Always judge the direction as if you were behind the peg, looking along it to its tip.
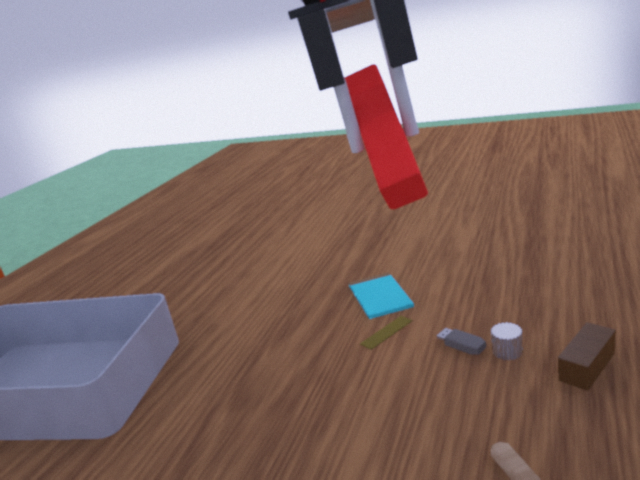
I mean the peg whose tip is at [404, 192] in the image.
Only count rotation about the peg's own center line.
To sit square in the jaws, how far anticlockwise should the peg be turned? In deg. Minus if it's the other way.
+9

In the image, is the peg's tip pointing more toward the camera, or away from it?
toward

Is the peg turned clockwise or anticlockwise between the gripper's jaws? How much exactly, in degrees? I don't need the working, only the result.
9 deg clockwise
